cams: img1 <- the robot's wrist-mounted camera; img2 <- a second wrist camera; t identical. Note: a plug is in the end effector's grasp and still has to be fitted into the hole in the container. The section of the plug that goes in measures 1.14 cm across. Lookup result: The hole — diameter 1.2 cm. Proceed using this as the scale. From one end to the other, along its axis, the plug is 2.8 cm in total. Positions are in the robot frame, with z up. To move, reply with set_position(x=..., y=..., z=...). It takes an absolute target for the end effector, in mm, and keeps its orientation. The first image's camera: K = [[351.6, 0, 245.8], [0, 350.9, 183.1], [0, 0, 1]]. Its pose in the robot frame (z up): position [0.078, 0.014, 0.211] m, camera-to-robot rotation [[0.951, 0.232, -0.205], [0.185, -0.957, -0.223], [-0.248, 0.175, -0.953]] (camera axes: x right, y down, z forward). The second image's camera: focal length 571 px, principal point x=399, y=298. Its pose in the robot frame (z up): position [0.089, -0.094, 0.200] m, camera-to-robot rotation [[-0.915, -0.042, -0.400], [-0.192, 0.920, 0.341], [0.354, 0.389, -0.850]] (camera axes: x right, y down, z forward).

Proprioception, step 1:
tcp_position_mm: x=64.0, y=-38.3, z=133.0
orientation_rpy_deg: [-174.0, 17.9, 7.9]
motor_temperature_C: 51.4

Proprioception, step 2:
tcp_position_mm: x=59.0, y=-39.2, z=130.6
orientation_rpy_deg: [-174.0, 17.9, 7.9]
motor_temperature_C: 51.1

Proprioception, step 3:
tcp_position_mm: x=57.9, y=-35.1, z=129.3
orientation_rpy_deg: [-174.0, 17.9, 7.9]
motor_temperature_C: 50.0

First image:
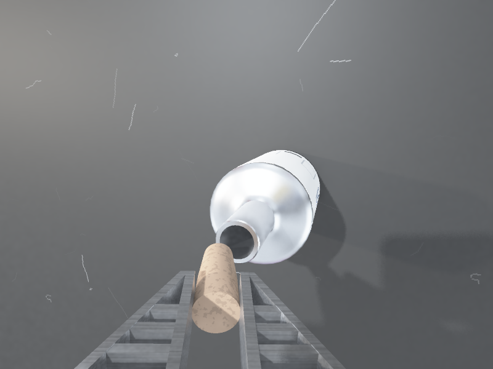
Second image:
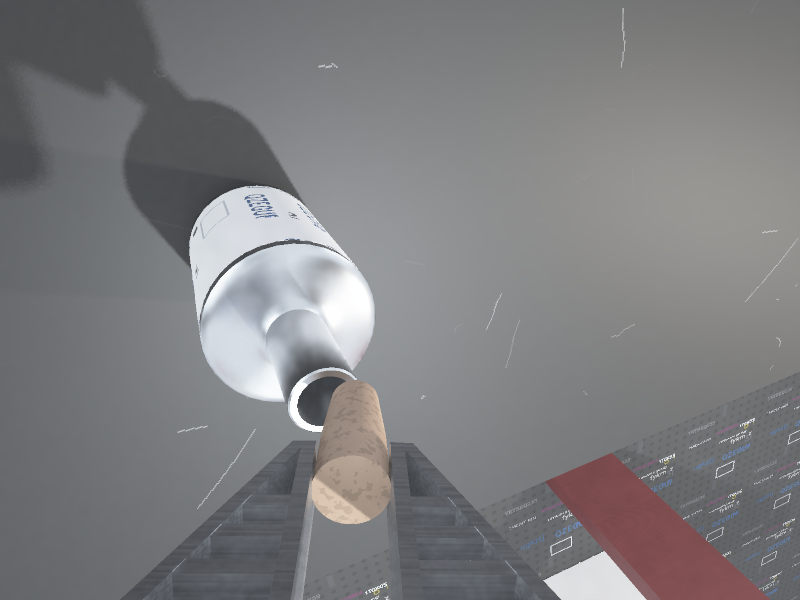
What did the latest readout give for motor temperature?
50.0 C

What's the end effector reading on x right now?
57.9
